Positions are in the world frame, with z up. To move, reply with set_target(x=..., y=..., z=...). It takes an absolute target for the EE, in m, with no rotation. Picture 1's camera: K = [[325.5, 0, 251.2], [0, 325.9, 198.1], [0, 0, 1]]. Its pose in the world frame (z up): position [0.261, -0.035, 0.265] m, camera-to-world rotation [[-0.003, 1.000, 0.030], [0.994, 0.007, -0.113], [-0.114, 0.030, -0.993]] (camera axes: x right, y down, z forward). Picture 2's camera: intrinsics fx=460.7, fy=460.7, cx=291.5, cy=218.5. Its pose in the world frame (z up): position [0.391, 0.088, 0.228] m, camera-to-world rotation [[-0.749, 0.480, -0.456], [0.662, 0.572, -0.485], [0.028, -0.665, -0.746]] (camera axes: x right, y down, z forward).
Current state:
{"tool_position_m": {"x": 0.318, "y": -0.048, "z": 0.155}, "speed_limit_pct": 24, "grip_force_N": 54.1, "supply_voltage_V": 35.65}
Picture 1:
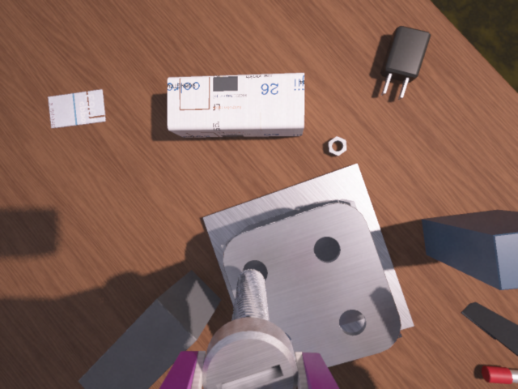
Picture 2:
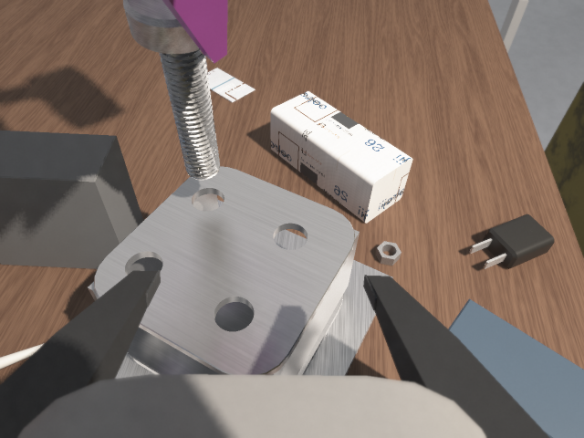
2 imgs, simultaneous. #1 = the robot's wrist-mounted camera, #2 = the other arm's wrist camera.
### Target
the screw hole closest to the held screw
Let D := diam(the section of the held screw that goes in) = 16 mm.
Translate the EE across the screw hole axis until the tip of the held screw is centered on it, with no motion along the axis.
set_target(x=0.318, y=-0.048, z=0.155)
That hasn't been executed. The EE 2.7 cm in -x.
set_target(x=0.291, y=-0.048, z=0.155)
